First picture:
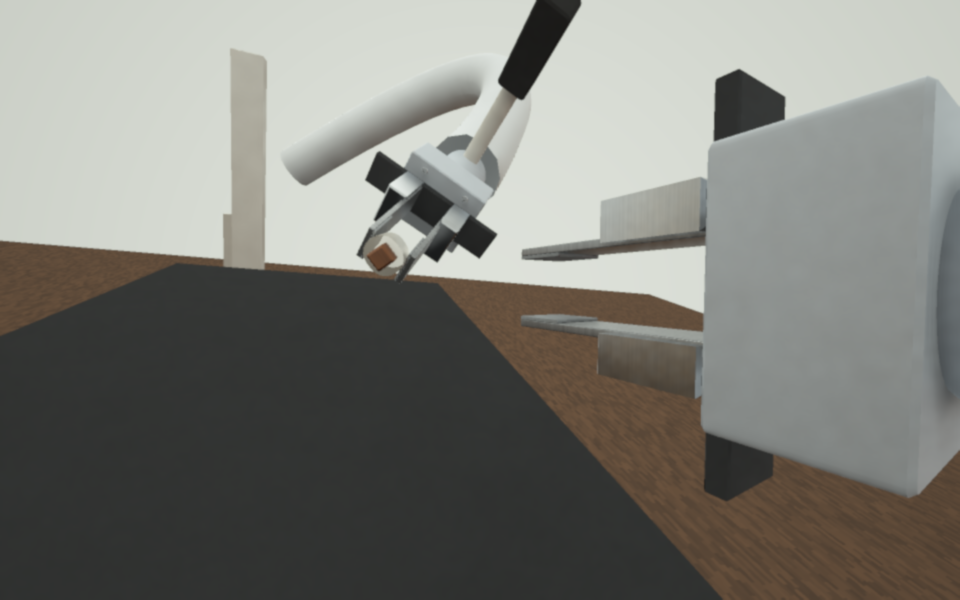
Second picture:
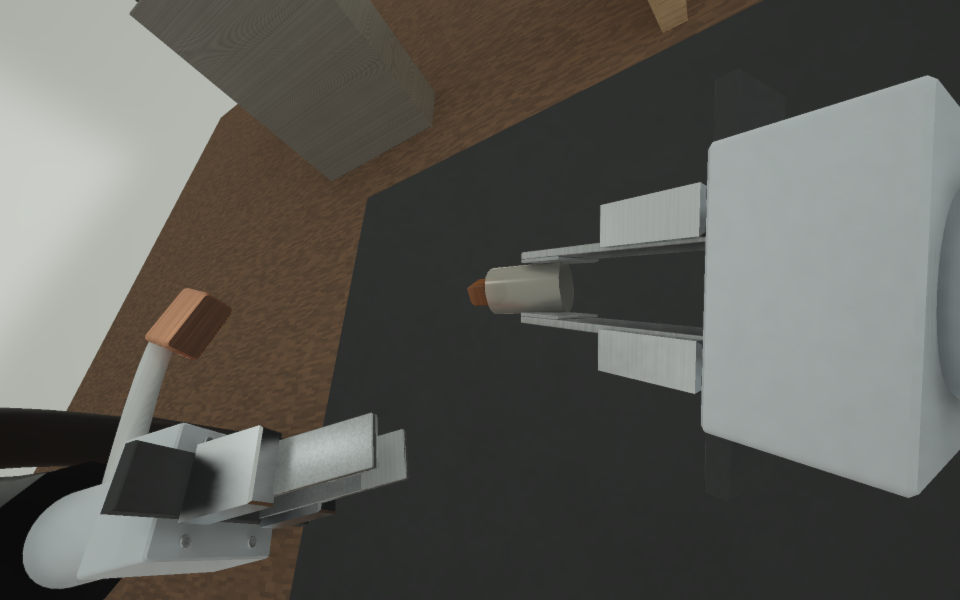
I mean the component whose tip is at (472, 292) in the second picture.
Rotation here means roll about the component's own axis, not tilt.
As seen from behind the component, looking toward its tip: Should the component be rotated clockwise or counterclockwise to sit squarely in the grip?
clockwise
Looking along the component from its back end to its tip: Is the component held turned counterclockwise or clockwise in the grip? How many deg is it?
22° counterclockwise
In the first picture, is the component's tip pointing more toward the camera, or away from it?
toward
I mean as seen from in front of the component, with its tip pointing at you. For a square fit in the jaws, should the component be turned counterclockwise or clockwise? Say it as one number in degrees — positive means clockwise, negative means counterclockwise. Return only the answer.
-22
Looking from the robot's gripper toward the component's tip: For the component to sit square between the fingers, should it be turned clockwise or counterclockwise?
clockwise
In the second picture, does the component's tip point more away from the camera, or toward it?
away
